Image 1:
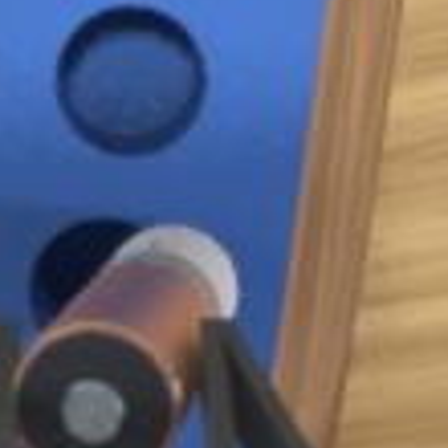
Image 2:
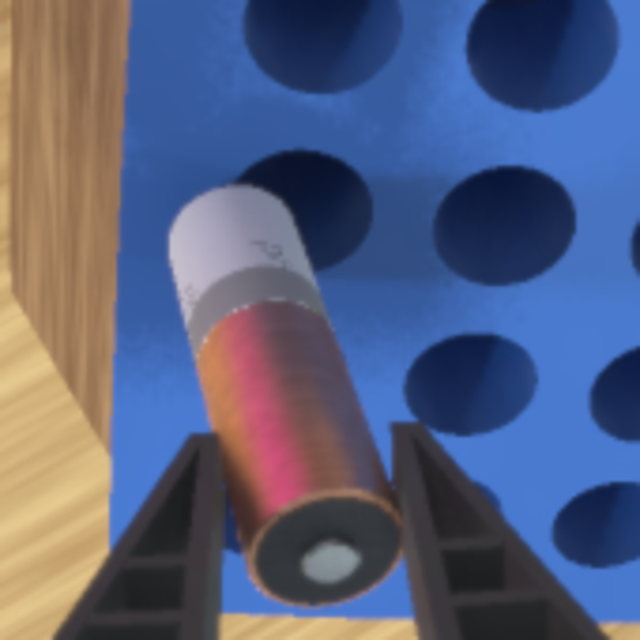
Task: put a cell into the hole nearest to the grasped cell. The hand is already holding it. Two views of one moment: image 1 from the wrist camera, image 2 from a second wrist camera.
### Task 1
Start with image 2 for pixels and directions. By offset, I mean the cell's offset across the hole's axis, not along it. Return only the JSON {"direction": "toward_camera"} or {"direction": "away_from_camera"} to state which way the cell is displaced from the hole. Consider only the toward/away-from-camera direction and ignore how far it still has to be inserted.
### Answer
{"direction": "away_from_camera"}
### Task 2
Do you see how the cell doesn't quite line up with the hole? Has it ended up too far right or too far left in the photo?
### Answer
It's ended up too far left.
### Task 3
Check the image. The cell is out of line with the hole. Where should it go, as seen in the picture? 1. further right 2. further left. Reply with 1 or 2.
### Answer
1
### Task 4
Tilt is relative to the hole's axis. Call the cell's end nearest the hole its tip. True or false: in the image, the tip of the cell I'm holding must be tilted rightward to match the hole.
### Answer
True
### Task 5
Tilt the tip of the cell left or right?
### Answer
Right
